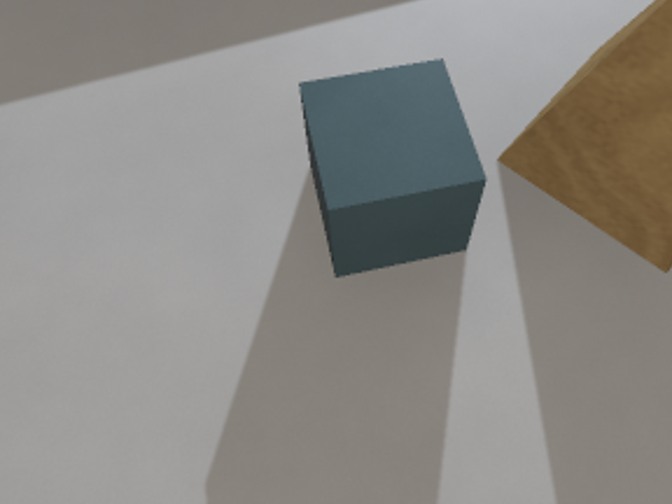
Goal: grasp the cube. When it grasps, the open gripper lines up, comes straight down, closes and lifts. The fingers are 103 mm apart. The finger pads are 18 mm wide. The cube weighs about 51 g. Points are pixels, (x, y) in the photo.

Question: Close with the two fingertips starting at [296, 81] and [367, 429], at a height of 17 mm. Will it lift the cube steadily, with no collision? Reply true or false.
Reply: true
